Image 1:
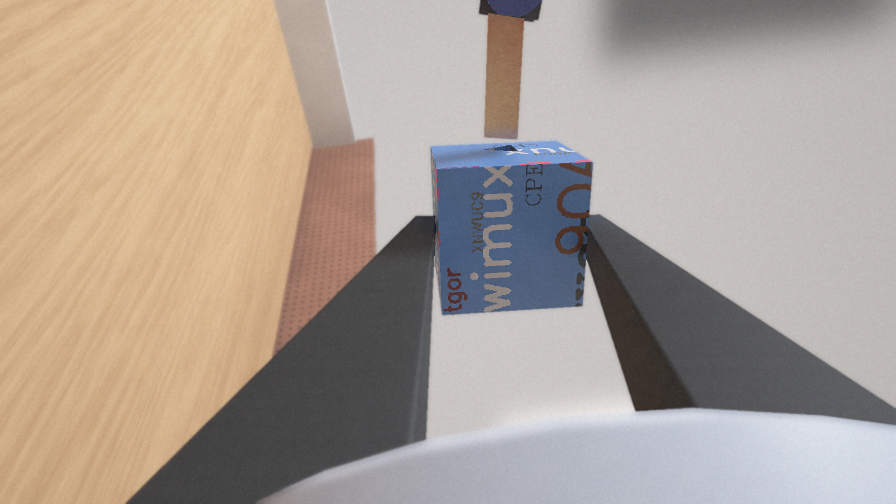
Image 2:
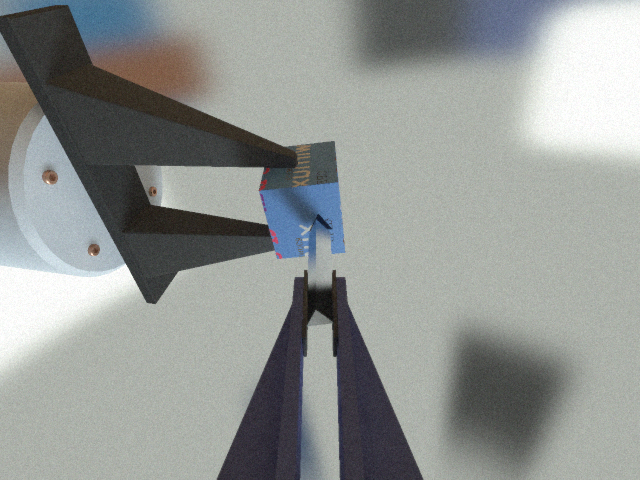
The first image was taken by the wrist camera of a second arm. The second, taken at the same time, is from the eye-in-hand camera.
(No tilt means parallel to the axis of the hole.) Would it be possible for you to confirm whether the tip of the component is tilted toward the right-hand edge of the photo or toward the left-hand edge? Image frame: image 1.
It is tilted toward the left-hand edge.
